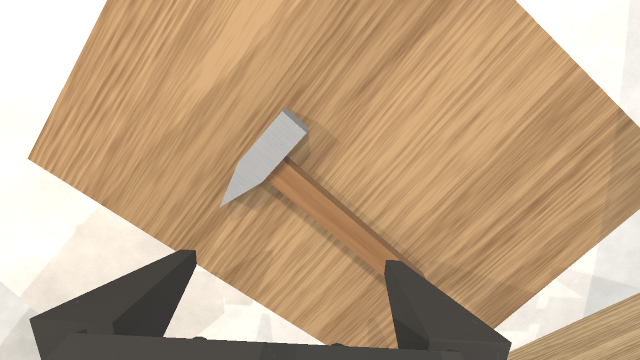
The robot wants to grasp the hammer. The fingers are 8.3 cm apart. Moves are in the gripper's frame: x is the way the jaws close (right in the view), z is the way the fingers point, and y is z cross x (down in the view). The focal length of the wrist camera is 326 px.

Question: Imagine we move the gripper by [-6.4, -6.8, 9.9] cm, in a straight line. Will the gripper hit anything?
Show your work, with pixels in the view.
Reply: Path of the gripper's tip: [290, 261] to [210, 82]
Height above the table: 12.1 cm to 2.2 cm
Nothing is in the way.
Answer: No

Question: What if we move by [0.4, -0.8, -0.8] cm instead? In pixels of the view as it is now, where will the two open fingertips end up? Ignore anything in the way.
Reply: [197, 250] and [400, 261]

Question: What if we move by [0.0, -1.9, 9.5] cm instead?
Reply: [244, 158] and [363, 165]
